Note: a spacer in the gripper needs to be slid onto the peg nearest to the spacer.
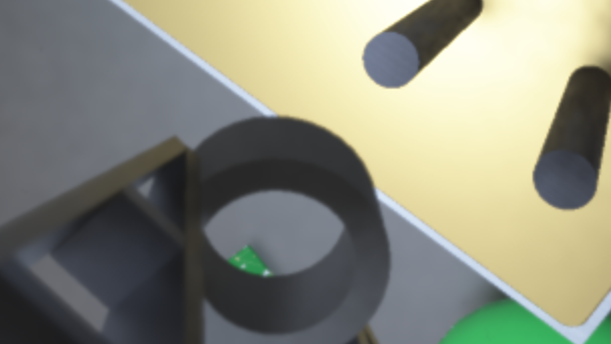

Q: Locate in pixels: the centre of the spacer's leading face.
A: (273, 210)
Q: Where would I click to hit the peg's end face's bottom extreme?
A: (389, 88)
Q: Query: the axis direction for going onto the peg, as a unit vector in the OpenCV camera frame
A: [0.40, -0.10, 0.91]
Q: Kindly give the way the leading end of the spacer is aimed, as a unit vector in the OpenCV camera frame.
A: [0.00, -0.24, 0.97]
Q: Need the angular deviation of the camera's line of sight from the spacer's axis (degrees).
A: 29
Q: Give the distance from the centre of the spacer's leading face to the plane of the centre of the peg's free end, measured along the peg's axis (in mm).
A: 56.8
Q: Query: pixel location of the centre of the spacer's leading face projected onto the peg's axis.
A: (241, 178)
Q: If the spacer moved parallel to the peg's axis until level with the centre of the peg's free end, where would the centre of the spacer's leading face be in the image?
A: (411, 80)
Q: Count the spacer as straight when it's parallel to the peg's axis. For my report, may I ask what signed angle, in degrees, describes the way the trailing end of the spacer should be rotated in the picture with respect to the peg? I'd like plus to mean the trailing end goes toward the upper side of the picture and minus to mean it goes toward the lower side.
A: +7°
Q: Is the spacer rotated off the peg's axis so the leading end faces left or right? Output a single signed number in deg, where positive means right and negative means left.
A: -23
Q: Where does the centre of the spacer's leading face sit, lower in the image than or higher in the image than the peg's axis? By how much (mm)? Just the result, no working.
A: 2.9 mm lower
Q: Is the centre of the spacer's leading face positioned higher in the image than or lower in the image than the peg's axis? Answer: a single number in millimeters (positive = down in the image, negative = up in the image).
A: 2.9
